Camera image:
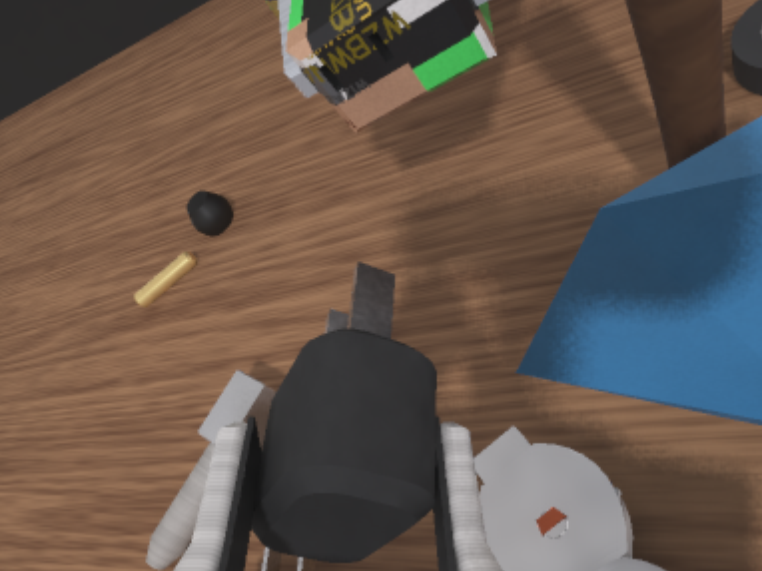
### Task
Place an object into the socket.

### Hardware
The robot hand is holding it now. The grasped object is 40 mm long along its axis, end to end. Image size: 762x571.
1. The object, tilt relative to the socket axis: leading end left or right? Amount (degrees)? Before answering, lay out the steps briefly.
Leading end at [360, 293]
30 mm back along its center line: [341, 459]
If it were straight, that would be at [358, 468]
The difference has a component of 17.1 px left
At about 7.26 px/mm, that's 17.1 / 7.26 = 2.4 mm
Its back end leans asin(2.4 / 30) = 5° that way, so its leading end points right
Answer: 5° right

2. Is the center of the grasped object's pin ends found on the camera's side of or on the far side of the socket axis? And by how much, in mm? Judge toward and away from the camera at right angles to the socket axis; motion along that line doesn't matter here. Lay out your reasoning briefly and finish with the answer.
Leading end at [360, 293], socket at [355, 63]
Gap along the axis ≈ 57.4 mm
Pushed straight in, it lands at [362, 71]
Its miss has a component of 8.1 px away from the camera
Scale that way ≈ 4.31 px/mm
Offset = 8.1 / 4.31 = 1.9 mm
Answer: 1.9 mm to the far side

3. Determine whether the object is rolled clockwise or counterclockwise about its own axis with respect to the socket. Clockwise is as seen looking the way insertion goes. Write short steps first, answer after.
Across its leading end, its midline runs from [342, 287] to [377, 299]
Matched to the socket, that would run from [349, 281] to [370, 304]
So it's rolled about 33° counterclockwise
Answer: counterclockwise

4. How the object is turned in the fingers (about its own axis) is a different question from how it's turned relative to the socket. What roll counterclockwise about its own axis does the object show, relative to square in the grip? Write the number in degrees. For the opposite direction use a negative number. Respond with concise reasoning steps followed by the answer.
Across its leading end, its midline runs from [342, 287] to [377, 299]
Square in the fingers, that would run from [341, 292] to [379, 294]
So it's rolled about 23° clockwise
Answer: -23

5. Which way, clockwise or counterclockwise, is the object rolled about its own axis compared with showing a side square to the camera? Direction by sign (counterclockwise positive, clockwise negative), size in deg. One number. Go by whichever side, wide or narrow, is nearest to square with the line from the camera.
-18

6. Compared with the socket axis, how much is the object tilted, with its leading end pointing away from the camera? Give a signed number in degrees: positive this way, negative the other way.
6

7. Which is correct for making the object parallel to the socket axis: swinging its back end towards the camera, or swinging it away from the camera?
away

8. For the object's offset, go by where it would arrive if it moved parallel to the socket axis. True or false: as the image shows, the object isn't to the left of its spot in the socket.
True

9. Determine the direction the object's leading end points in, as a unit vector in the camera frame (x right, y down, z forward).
[0.08, -0.81, 0.58]

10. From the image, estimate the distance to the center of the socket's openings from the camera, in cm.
14.0 cm

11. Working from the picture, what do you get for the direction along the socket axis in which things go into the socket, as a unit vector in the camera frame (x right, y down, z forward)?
[0.00, -0.87, 0.50]

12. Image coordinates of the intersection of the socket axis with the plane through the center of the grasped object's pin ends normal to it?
[352, 286]
